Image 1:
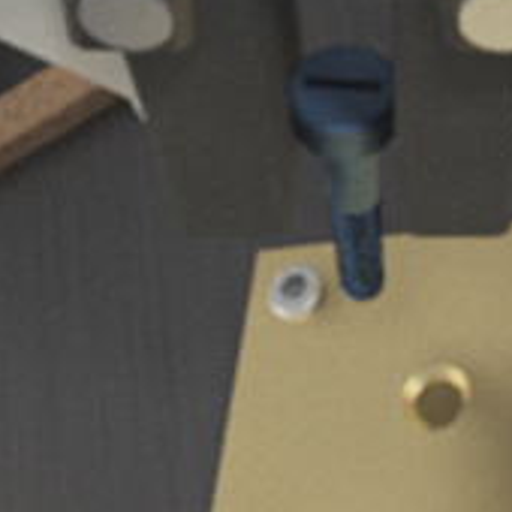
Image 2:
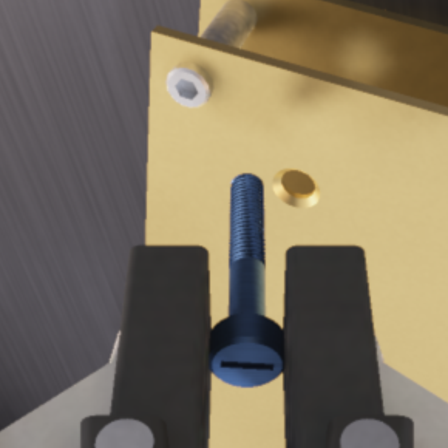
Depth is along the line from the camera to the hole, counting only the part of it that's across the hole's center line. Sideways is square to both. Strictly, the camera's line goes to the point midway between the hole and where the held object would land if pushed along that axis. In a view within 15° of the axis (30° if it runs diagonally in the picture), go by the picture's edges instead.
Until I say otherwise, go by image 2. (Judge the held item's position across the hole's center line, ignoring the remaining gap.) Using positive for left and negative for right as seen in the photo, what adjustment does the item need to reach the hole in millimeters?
-5.4 mm
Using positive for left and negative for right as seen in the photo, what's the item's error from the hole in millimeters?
+5.4 mm
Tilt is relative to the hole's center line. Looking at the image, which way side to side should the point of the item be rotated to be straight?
Right
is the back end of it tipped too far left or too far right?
right
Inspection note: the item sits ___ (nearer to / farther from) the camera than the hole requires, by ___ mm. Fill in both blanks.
Nearer to, 5.6 mm
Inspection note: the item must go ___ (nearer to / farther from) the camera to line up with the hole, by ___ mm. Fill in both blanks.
Farther from, 5.6 mm
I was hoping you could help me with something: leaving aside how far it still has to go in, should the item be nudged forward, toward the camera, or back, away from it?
back
